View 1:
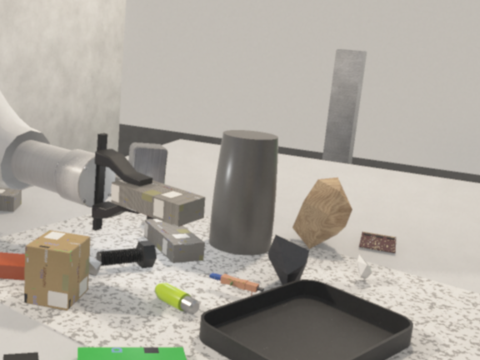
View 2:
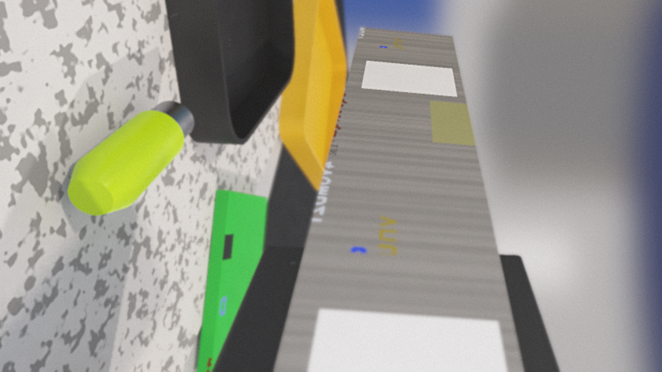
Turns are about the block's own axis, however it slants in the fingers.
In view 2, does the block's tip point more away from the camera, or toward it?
Away

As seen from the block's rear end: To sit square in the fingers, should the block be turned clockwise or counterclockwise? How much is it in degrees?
Counterclockwise, 3°

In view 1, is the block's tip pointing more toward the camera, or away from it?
Toward

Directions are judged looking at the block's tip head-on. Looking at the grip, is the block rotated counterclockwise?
Yes

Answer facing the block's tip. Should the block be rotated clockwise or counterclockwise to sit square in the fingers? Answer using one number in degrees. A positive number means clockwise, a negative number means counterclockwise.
3
